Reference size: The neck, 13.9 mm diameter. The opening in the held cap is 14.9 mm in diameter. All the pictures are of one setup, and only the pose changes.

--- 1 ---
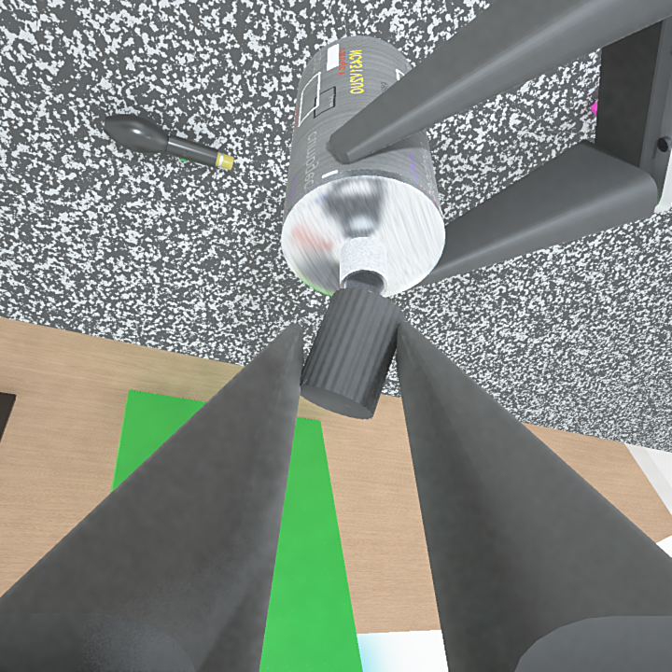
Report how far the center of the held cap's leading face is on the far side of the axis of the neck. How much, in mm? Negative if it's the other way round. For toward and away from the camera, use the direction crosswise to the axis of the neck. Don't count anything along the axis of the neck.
-1.6

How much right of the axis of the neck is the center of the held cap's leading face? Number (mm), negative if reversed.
1.0

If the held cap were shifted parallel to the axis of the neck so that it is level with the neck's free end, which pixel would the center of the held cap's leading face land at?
(367, 282)

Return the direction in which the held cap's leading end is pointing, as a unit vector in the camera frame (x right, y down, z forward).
[0.34, -0.87, 0.35]

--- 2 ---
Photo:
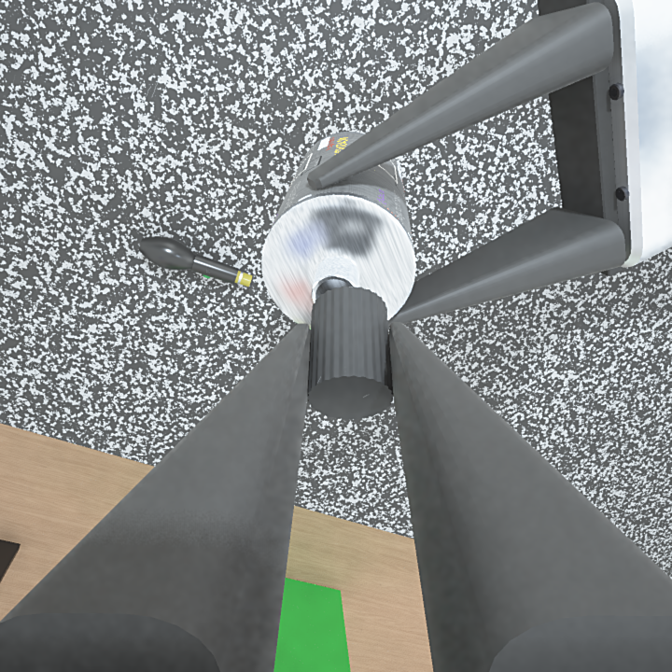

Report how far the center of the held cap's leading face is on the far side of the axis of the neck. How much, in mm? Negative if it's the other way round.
-1.3

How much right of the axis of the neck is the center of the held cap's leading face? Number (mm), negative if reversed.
4.6

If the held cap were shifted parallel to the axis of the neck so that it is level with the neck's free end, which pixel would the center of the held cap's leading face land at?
(350, 294)

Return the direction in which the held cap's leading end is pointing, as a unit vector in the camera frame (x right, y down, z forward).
[0.01, -0.79, 0.61]

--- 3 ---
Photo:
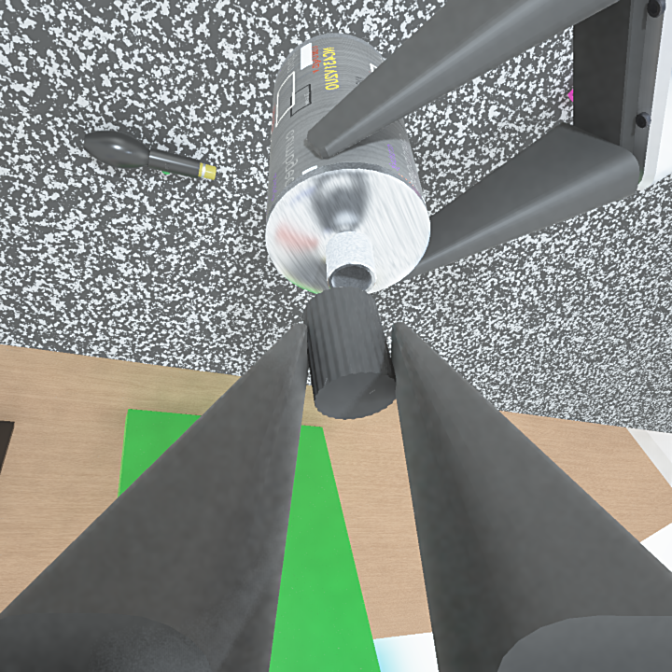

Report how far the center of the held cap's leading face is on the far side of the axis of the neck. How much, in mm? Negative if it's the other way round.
3.2

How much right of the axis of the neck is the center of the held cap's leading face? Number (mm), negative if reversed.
-4.2

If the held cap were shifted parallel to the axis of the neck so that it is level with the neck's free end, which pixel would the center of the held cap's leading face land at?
(337, 289)

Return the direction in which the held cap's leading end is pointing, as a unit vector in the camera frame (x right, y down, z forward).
[-0.15, -0.76, 0.63]

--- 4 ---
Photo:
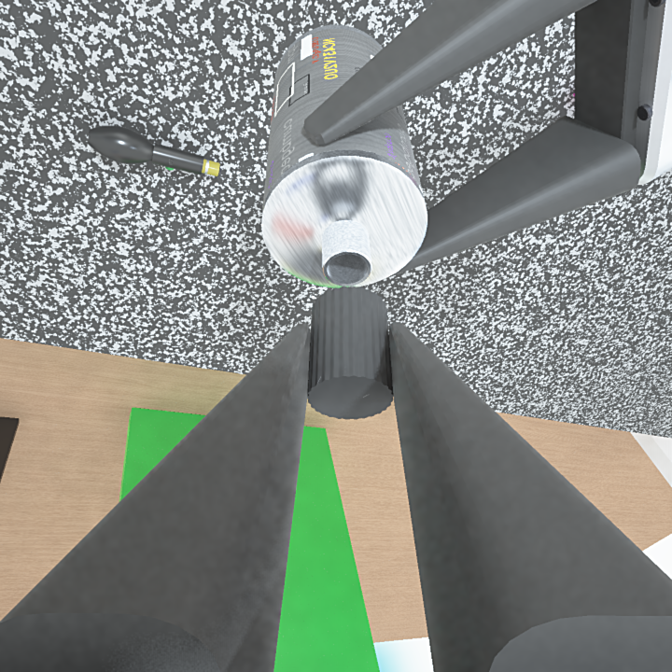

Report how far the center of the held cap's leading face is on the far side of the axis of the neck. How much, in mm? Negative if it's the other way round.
5.7

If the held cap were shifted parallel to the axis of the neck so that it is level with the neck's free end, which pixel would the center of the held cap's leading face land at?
(347, 284)

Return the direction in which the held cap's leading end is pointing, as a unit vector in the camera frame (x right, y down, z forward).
[0.01, -0.79, 0.61]

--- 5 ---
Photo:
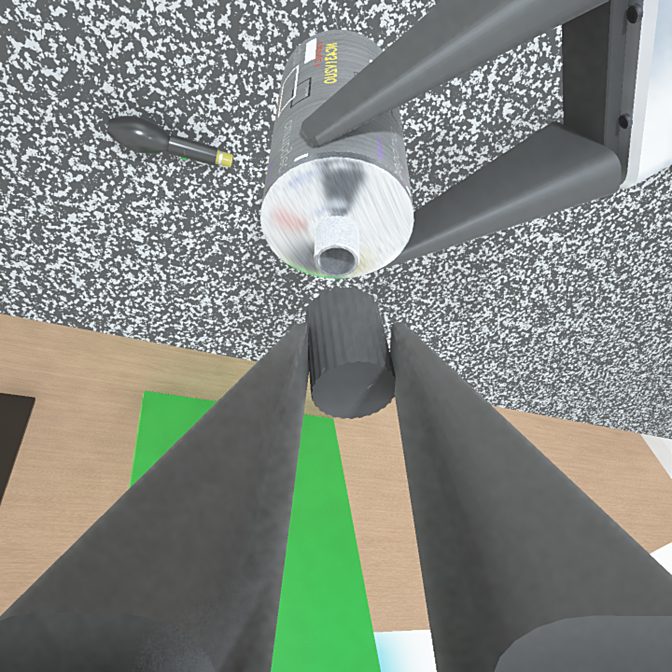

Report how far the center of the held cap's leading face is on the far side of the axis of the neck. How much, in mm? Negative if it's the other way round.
0.0

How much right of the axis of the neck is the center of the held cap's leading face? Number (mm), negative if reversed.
1.7

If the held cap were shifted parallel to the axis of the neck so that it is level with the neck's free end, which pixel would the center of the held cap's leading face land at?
(342, 261)

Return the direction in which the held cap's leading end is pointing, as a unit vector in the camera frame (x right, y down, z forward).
[-0.10, -0.68, 0.73]

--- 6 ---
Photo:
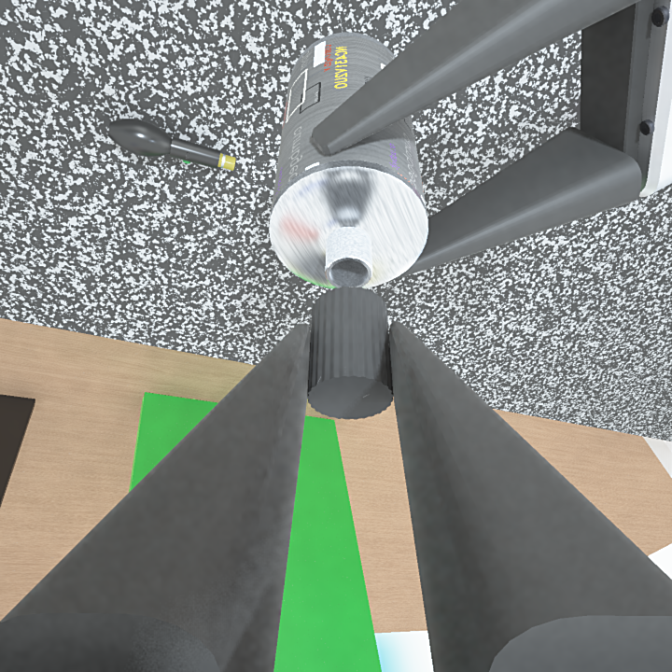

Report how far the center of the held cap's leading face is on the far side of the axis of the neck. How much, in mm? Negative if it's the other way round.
0.0

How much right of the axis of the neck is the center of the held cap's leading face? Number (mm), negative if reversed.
0.0

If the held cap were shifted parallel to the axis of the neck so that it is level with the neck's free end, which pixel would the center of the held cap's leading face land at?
(348, 274)

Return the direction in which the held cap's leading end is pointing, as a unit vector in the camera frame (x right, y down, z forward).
[0.01, -0.79, 0.61]

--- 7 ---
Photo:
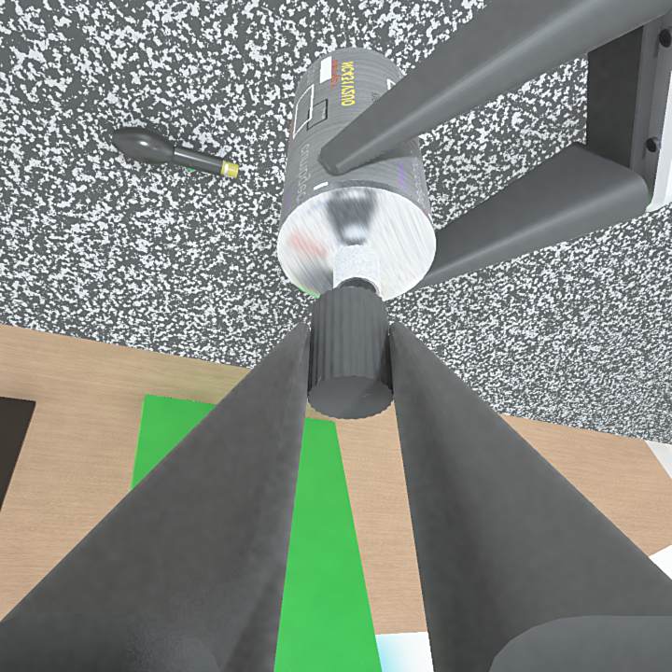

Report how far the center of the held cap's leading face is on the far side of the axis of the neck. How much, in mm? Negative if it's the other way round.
-3.6

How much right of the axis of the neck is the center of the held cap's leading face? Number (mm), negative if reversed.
-2.3

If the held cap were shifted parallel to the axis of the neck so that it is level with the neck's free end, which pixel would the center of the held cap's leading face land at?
(348, 284)

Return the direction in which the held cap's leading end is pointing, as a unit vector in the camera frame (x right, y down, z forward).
[0.01, -0.79, 0.61]

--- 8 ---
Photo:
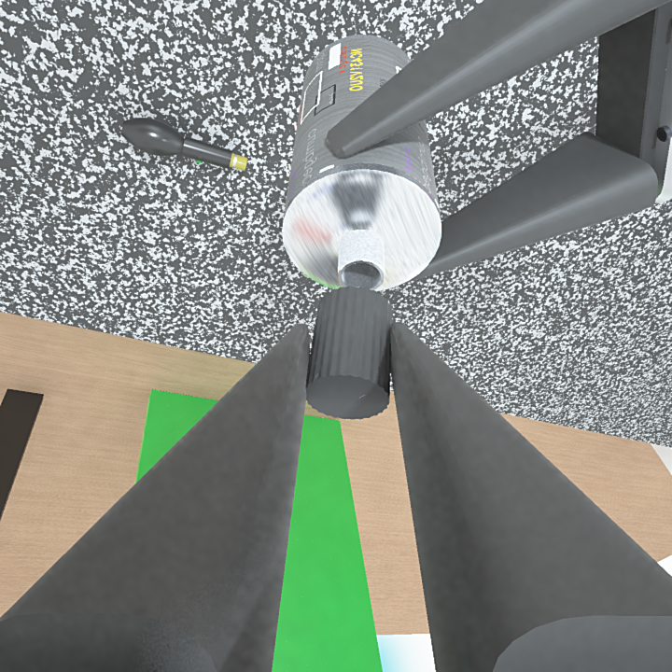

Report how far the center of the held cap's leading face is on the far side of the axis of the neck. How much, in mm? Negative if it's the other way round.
-0.4

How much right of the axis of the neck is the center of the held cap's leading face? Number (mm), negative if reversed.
-1.8

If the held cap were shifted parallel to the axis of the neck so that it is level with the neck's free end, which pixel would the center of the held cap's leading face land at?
(355, 276)

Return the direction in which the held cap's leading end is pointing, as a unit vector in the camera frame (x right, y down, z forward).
[0.10, -0.79, 0.61]
